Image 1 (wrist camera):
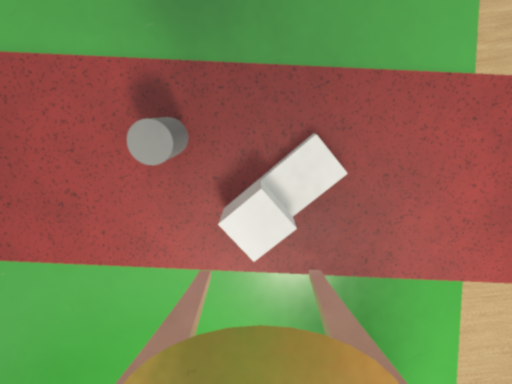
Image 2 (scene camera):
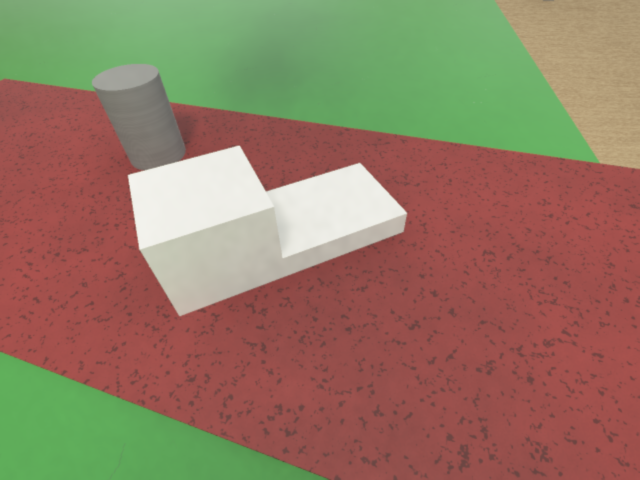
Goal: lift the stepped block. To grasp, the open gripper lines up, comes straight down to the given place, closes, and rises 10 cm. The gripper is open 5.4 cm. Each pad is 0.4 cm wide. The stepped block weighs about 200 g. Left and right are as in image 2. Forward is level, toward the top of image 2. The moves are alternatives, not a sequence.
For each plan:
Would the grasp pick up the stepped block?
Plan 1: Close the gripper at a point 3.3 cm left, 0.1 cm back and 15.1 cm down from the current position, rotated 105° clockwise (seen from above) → No
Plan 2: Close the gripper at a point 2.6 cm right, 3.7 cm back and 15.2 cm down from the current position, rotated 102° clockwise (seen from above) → No
